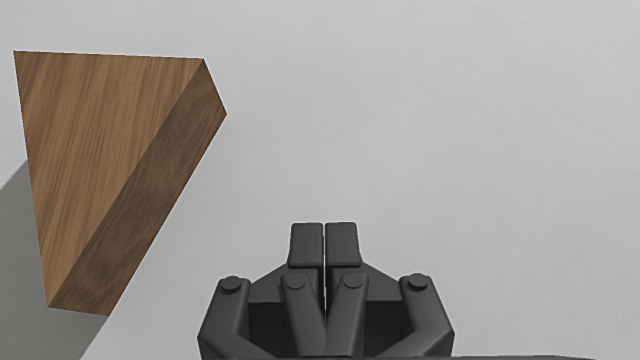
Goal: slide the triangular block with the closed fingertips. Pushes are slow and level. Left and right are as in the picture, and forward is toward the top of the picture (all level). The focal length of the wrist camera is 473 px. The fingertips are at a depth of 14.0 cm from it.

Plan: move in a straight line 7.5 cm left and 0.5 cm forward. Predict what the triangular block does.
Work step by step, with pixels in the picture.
The push goes from (324, 258) to (76, 241).
In the picture, it goes mostly left.
The center of mass is at (116, 153). Projected to the push's height, it's at (121, 157).
The push's line passes below the center of mass.
Pushing left, below the center of mass, turns it clockwise.
Answer: It slides, and turns clockwise by about 40° (seen from above).

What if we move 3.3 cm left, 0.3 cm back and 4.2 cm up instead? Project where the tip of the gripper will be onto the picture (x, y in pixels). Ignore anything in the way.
(168, 239)
